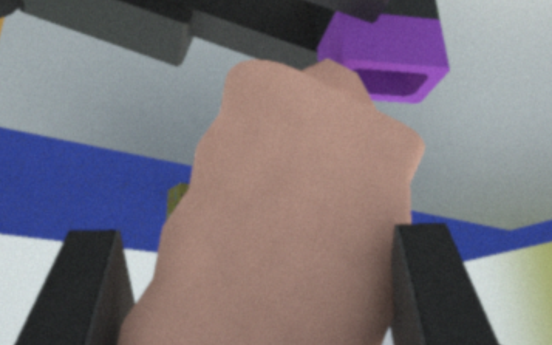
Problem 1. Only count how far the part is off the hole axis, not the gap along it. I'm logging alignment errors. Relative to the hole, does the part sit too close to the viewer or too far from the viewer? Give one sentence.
It sits too close to the viewer.
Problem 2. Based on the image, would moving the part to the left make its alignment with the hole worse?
Yes
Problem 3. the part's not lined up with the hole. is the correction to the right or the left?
to the right
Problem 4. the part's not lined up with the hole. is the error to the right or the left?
to the left
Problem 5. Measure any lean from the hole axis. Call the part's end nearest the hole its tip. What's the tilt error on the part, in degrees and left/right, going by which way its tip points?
18° right
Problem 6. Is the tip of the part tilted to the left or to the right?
The tip is tilted to the right.
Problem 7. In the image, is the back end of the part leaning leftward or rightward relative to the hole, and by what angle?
Leftward, 18°
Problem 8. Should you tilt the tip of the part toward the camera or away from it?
toward
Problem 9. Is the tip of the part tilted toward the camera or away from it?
away
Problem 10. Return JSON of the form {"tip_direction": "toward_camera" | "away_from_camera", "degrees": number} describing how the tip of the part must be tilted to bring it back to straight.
{"tip_direction": "toward_camera", "degrees": 7}
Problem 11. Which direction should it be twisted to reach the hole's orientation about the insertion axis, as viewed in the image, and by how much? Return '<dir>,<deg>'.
counterclockwise,11
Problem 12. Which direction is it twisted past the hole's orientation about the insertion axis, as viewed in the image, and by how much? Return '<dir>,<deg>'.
clockwise,11
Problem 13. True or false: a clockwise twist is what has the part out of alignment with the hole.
True
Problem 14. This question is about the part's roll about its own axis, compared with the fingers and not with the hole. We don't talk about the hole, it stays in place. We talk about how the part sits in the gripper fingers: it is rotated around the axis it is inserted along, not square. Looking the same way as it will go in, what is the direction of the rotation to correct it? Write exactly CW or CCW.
CCW
